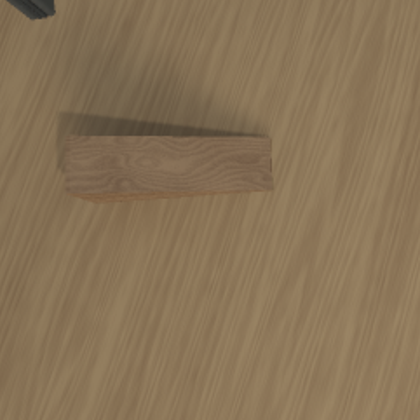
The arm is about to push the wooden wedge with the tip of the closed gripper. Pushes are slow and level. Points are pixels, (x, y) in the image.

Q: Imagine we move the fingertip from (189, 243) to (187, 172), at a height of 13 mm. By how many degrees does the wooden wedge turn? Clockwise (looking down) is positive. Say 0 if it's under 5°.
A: -27

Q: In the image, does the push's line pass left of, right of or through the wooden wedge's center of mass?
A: Right of it
